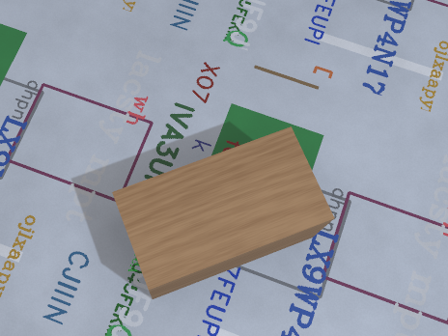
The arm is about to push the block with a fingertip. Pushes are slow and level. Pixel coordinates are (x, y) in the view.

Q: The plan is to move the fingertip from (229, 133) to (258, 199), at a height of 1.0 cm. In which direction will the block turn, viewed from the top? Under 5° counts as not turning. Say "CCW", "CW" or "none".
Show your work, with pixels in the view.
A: In the view, it goes mostly down.
The center of mass is at (219, 216). Projected to the push's height, it's at (217, 221).
The push's line passes right of the center of mass.
Pushing down, right of the center of mass, turns it clockwise.
Answer: CW
